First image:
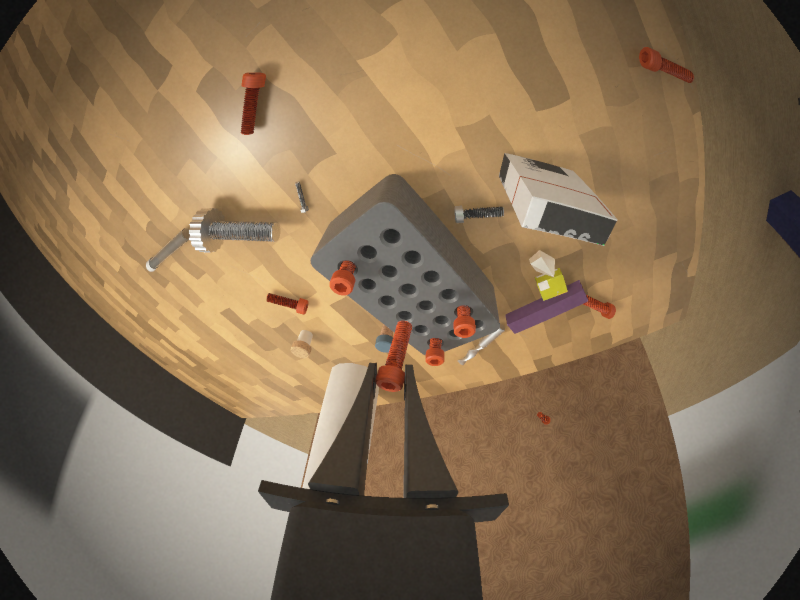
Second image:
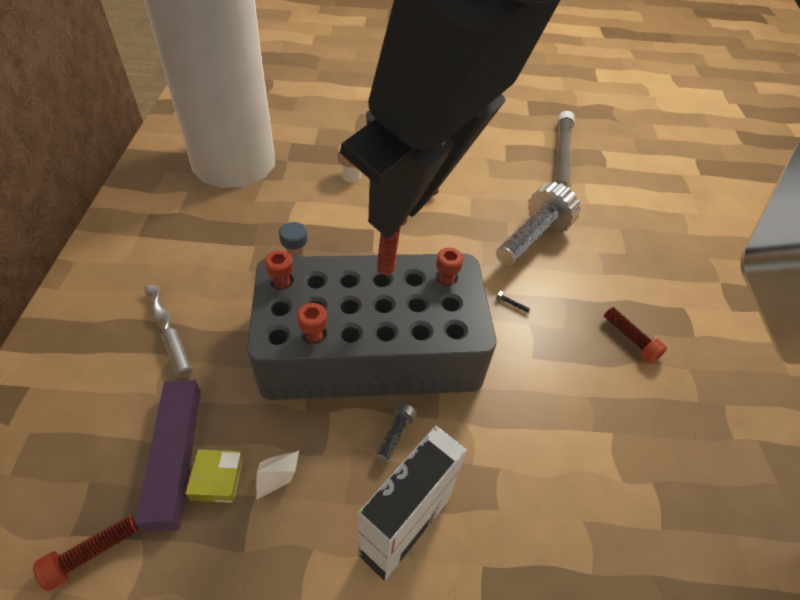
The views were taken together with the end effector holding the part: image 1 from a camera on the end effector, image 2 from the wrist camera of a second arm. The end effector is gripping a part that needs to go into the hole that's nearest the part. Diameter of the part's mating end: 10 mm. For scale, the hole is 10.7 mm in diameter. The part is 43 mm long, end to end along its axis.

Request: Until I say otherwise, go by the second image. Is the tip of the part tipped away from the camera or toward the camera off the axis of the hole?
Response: toward
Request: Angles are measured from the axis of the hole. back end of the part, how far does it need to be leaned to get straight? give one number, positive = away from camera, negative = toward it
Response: -5.6°
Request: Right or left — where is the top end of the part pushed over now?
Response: It is pushed over to the right.
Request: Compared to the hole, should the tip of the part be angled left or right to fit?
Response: Right.
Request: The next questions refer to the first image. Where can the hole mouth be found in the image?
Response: (408,291)
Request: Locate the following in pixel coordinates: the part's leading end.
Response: (404,325)
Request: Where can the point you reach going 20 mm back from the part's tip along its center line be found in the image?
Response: (397,351)
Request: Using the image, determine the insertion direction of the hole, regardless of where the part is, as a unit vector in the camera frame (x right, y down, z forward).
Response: [0.10, -0.72, 0.69]
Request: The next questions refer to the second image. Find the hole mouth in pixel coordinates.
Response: (383,304)
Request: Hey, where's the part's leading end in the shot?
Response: (385,269)
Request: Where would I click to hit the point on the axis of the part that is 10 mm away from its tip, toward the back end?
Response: (387,255)
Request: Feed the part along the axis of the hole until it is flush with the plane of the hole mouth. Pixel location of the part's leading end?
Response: (383,304)
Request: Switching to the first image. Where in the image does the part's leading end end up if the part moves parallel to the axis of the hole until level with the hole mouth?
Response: (408,290)
